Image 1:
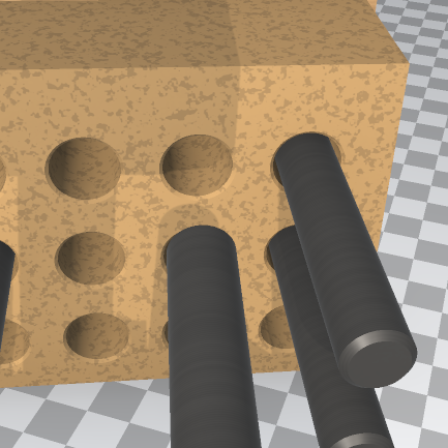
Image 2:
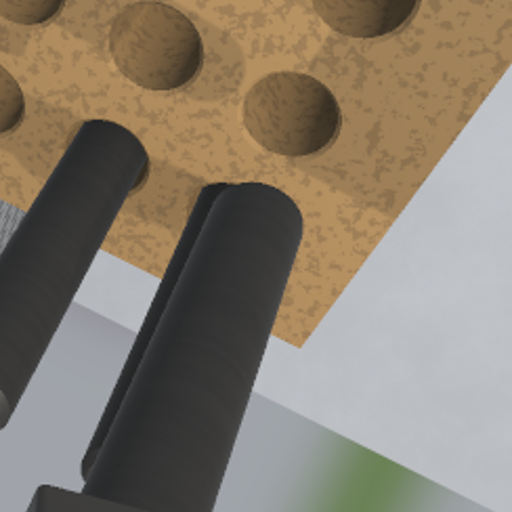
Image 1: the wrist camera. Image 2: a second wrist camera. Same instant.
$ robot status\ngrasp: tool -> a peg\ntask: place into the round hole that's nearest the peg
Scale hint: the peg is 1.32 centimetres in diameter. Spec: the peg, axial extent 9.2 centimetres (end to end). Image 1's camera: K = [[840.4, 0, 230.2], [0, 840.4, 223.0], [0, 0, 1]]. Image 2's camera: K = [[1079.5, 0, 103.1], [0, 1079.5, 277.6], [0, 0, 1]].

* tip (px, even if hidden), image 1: (201, 248)
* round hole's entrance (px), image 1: (198, 168)
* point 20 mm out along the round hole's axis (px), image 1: (206, 220)
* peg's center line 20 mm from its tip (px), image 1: (206, 321)
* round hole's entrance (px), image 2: (288, 117)
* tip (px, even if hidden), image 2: (258, 217)
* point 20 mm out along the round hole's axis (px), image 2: (263, 186)
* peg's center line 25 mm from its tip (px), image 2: (215, 326)
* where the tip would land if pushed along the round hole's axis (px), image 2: (296, 110)
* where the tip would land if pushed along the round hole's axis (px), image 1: (189, 166)
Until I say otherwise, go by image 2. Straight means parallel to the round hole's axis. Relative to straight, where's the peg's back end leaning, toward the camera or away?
It's leaning toward the camera.
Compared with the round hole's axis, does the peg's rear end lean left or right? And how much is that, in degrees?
1 degree left
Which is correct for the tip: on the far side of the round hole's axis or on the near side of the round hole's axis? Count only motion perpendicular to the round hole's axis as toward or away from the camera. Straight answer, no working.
near side
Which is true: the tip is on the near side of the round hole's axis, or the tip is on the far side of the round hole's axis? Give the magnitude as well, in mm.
1.8 mm to the near side
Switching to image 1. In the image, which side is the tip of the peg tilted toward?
Right
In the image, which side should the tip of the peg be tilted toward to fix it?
Left
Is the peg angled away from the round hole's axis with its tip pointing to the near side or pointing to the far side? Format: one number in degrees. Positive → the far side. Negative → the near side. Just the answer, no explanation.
-1
